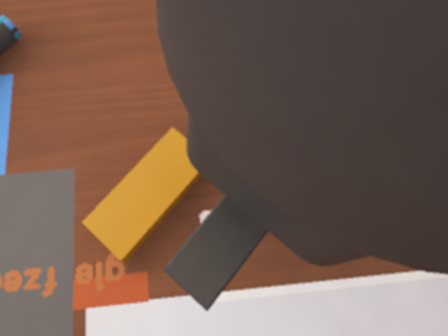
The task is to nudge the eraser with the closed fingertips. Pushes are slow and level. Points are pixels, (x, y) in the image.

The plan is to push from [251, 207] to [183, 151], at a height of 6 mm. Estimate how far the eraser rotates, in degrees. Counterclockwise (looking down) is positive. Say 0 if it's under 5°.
25
